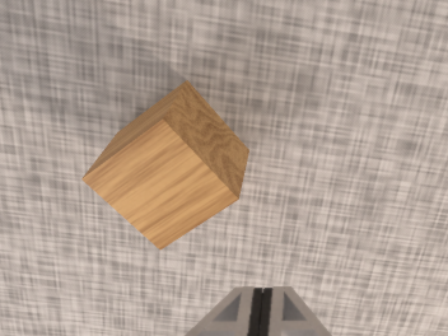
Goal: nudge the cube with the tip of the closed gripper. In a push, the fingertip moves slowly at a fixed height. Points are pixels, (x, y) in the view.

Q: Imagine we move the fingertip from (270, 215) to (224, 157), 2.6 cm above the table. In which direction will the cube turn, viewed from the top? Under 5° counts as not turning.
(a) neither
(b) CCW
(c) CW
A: b
